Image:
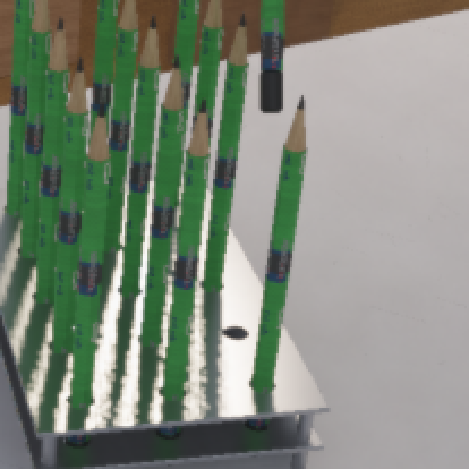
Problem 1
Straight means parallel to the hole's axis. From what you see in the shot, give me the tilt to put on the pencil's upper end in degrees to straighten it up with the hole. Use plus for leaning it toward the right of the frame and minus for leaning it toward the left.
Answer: 6°
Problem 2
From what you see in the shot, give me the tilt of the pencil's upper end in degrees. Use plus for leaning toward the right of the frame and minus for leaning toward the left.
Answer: -6°
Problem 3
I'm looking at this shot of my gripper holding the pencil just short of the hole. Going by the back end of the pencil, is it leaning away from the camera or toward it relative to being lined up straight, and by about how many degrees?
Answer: Away from the camera, 31°
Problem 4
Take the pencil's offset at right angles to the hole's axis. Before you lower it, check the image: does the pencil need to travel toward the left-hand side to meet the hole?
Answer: Yes
